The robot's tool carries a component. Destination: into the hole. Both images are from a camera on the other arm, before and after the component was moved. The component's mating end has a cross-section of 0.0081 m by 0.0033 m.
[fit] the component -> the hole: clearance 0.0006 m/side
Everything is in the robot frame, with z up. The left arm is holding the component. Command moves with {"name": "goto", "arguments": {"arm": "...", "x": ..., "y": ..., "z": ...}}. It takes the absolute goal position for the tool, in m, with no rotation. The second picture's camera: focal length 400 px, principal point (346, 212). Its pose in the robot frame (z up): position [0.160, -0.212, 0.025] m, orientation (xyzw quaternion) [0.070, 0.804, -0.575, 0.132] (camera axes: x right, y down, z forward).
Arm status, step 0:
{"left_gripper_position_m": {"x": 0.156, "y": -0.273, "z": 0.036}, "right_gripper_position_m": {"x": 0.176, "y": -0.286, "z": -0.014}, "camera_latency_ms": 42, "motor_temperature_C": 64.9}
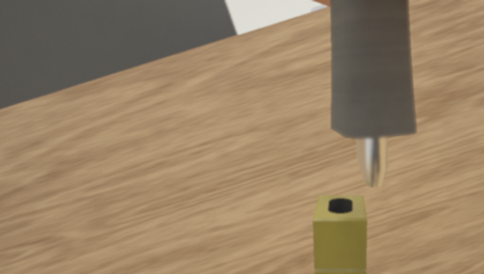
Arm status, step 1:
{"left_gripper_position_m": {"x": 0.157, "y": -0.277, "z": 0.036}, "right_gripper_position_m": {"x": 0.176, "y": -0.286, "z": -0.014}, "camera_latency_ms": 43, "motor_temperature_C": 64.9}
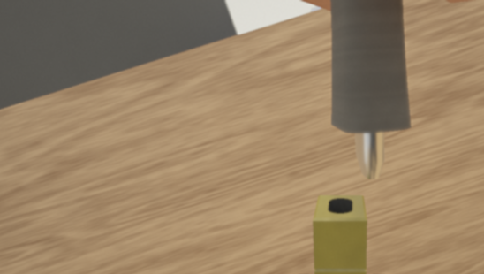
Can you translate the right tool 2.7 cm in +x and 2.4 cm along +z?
{"name": "goto", "arguments": {"arm": "right", "x": 0.203, "y": -0.286, "z": 0.010}}
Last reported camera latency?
43 ms
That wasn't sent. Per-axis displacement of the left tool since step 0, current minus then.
{"x": 0.001, "y": -0.004, "z": 0.000}
